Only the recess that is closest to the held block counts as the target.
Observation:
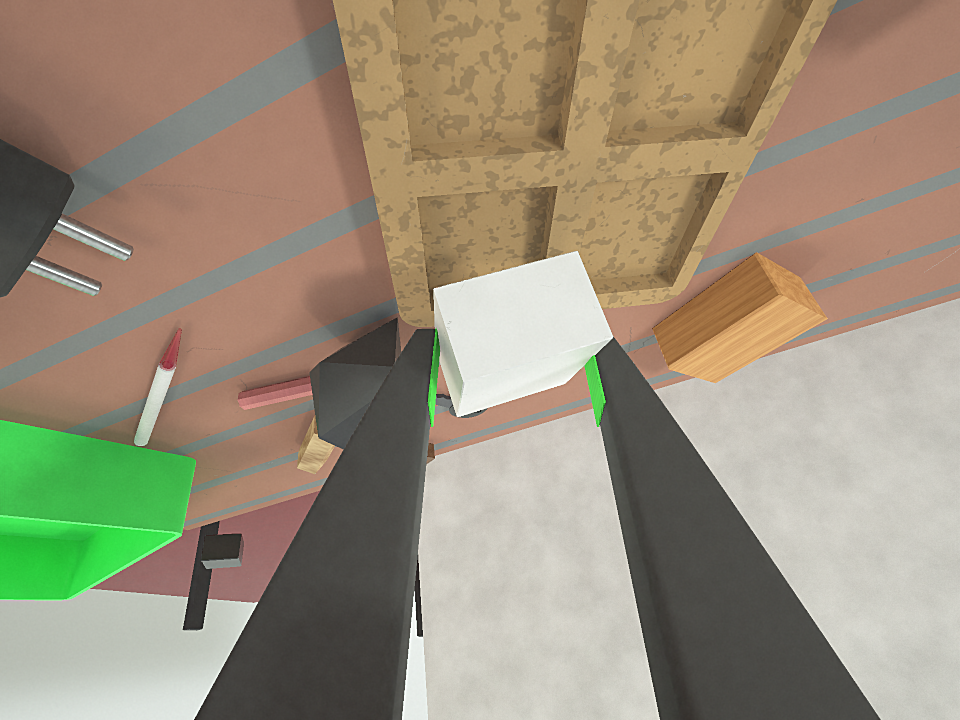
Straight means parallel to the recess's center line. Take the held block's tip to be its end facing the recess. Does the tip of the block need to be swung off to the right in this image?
Yes.
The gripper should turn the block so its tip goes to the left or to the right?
So the tip goes to the right.
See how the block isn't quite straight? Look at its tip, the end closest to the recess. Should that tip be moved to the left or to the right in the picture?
Right
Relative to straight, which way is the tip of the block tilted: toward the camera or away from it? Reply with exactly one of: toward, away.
toward
